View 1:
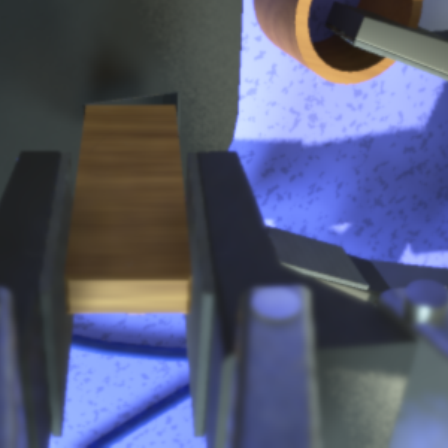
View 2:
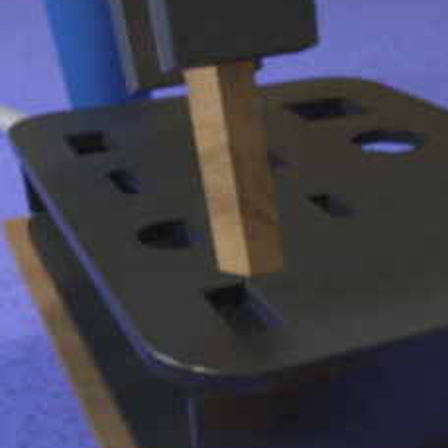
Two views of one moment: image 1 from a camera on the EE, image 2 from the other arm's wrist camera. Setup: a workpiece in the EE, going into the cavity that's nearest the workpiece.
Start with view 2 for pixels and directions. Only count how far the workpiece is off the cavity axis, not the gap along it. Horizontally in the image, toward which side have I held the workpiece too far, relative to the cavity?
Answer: The right.
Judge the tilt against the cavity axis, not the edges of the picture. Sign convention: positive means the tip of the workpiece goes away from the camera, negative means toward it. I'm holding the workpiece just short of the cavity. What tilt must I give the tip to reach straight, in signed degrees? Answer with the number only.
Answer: 17
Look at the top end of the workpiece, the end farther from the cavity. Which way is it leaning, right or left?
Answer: Left
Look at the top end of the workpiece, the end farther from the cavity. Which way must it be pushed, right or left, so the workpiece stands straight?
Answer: Right
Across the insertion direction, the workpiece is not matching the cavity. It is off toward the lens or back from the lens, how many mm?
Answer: Back from the lens, 3.0 mm.
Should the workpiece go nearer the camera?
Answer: Yes
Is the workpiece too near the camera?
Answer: No
